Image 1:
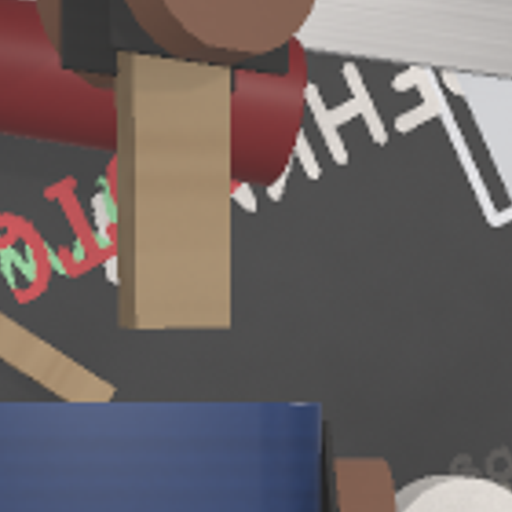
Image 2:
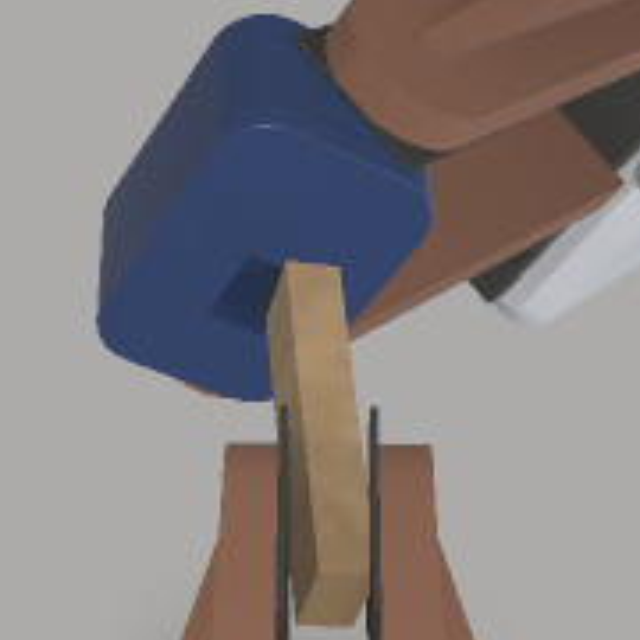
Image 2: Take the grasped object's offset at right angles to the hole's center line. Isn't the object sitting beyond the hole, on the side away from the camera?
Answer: No
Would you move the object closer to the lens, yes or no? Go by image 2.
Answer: No
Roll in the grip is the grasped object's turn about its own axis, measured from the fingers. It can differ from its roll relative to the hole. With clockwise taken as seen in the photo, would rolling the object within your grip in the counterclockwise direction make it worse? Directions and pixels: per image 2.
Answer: No
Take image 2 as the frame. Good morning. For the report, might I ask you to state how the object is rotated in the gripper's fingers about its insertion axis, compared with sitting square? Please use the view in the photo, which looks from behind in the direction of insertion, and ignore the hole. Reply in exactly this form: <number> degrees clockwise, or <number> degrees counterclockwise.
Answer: 14 degrees clockwise
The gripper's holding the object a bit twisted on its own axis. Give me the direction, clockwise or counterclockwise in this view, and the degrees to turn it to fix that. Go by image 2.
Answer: Counterclockwise, 14°
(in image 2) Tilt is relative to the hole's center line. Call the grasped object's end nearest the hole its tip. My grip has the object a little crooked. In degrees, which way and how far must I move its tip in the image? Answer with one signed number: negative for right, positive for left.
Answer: -3°
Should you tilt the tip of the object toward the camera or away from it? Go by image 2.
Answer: away
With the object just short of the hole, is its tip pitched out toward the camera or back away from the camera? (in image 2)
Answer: Out toward the camera
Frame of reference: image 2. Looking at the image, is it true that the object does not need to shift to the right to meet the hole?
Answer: Yes
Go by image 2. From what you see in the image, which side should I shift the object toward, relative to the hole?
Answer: The left
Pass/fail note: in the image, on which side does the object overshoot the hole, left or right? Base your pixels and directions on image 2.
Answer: Right
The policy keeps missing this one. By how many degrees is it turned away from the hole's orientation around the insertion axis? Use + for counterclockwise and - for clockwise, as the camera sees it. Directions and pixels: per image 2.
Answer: 17°
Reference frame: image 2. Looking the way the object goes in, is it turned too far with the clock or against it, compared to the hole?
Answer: Against it
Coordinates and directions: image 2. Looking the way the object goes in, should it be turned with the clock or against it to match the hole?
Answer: With it
